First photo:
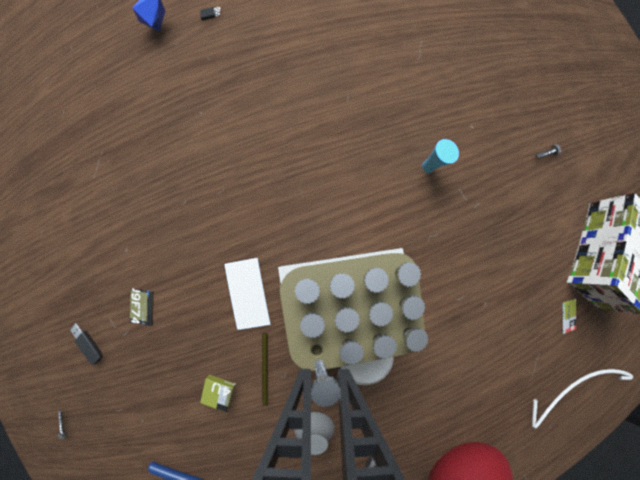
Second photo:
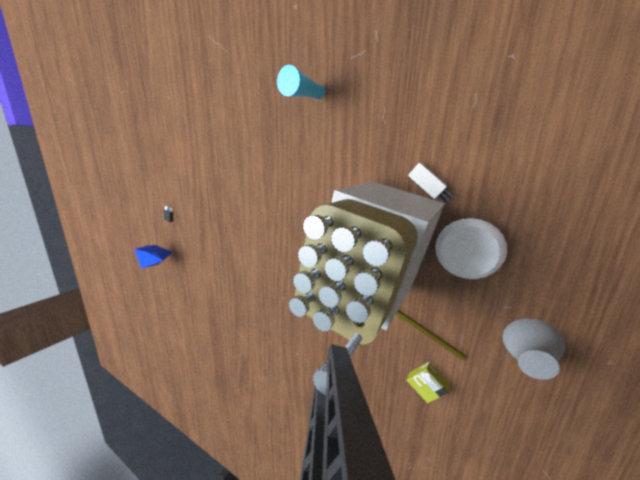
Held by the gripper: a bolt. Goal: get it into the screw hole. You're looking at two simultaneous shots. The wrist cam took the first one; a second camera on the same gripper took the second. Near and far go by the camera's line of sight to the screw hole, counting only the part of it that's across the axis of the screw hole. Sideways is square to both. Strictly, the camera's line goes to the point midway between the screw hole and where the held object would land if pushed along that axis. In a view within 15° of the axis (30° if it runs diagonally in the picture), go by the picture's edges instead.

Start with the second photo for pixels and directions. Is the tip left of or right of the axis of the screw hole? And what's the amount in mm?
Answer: 4 mm right
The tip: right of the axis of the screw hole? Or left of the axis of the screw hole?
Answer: Right
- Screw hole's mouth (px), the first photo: [316, 350]
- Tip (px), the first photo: [319, 364]
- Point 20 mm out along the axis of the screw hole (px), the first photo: [317, 362]
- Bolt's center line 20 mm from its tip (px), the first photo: [322, 378]
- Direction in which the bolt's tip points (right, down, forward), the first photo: [-0.05, 0.06, 1.00]
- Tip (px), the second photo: [358, 337]
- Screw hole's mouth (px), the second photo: [359, 323]
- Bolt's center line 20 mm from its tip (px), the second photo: [342, 359]
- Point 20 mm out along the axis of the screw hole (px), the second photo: [344, 343]
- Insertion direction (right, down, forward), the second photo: [0.51, -0.26, 0.82]
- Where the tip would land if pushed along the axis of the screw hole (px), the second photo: [365, 326]
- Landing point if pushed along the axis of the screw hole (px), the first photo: [318, 357]
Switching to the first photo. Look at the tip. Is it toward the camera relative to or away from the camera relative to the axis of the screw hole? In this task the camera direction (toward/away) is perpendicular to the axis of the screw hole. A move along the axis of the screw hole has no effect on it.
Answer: Away
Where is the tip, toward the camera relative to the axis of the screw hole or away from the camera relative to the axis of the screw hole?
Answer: Away
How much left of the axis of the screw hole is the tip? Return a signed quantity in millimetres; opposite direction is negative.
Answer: -1
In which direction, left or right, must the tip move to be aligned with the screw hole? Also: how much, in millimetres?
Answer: 1 mm left
